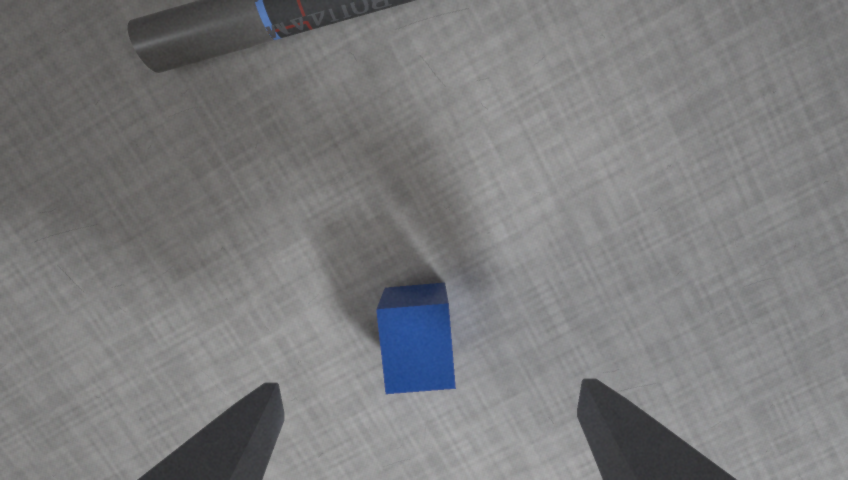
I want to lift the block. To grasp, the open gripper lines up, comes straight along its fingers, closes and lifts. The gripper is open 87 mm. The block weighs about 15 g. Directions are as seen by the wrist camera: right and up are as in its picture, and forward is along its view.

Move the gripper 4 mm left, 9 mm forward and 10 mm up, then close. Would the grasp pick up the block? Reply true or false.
true

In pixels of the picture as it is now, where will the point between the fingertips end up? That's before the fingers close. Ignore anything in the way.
[417, 355]
